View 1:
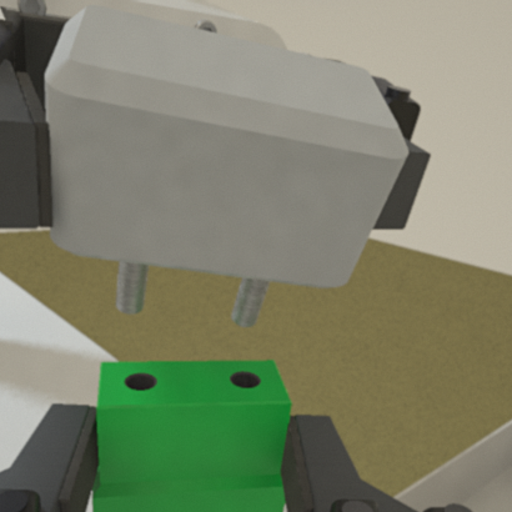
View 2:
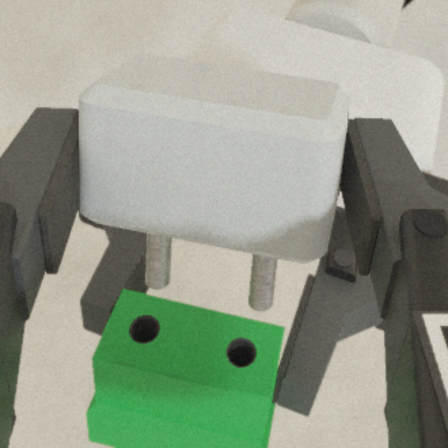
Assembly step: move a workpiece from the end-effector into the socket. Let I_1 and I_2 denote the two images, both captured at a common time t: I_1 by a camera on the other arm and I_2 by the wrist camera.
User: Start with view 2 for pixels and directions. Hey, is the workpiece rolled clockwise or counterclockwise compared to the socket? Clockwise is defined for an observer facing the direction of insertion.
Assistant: clockwise

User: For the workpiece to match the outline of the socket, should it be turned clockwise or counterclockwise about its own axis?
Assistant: counterclockwise

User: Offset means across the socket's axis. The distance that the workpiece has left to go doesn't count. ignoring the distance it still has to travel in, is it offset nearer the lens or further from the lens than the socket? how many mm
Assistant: further from the lens, 0.7 mm

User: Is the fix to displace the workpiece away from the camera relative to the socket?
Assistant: No

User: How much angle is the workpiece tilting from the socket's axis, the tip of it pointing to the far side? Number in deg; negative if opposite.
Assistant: -18

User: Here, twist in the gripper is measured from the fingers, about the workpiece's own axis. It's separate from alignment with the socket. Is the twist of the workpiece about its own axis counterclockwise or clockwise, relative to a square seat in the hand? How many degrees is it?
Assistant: clockwise, 16°

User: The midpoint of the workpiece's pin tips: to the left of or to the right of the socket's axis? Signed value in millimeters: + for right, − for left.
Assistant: +2.0
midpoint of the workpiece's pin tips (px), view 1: (187, 313)
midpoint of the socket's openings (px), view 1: (194, 380)
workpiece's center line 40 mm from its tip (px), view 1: (240, 65)
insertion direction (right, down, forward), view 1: [-0.10, 0.86, 0.51]
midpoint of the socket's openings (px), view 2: (192, 340)
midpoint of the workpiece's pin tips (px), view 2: (208, 294)
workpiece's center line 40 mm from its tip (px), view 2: (222, 83)
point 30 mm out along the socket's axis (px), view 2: (201, 240)
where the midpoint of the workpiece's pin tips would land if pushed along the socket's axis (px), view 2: (203, 337)
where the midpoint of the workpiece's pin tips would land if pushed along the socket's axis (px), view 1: (184, 384)
